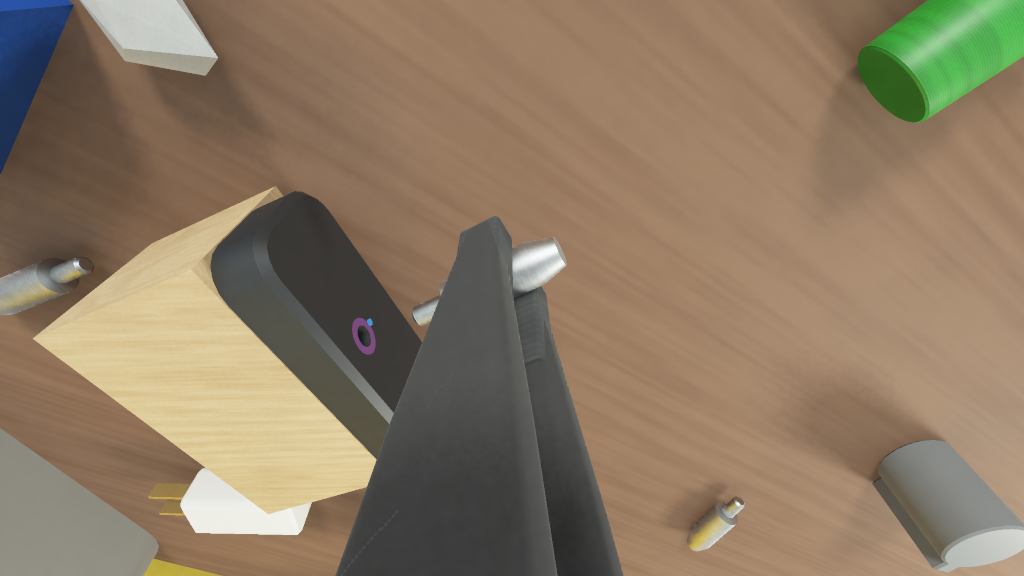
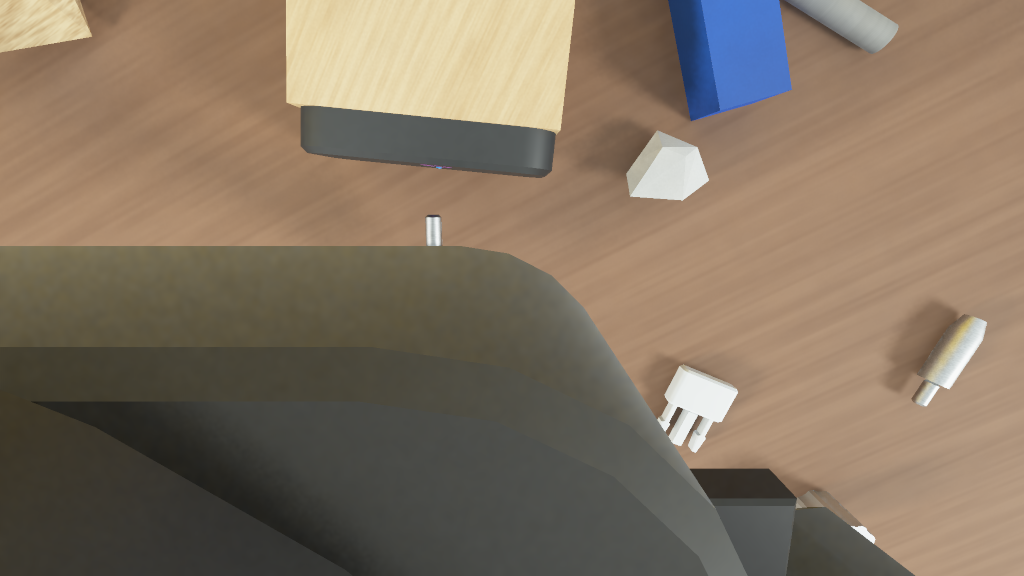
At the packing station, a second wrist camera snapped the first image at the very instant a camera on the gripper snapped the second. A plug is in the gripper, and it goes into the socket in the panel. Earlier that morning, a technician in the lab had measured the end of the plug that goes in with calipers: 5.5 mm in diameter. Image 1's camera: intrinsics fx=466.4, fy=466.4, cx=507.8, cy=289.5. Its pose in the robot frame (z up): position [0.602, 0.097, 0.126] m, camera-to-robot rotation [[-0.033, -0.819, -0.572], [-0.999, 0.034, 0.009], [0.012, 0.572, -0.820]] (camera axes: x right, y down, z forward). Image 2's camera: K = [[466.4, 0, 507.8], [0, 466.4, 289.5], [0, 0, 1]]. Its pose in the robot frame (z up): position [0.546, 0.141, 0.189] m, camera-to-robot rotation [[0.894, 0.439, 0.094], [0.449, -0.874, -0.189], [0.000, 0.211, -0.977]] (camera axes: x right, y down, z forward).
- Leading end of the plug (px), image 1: (416, 317)
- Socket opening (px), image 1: (364, 336)
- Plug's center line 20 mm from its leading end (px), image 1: (482, 286)
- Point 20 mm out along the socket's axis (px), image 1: (430, 312)
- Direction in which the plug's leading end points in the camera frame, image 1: [-0.88, 0.39, 0.27]
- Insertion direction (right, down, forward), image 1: [-0.92, 0.33, 0.22]
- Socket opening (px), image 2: (436, 166)
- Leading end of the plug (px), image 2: (433, 214)
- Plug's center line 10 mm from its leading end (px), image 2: (434, 244)
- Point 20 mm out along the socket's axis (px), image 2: (432, 227)
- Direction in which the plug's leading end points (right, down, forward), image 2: [0.00, -0.98, -0.21]
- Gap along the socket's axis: 16 mm
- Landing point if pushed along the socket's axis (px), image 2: (436, 166)
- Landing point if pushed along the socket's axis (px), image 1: (364, 336)
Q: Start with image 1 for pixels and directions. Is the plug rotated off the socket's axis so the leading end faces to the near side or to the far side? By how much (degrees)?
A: Far side, 3 degrees
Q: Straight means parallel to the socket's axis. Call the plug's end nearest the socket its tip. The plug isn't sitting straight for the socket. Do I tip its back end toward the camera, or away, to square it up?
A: Away
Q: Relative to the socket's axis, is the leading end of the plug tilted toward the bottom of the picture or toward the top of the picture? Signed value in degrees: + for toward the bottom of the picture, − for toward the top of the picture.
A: 4
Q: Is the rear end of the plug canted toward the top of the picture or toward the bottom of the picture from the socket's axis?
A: Up
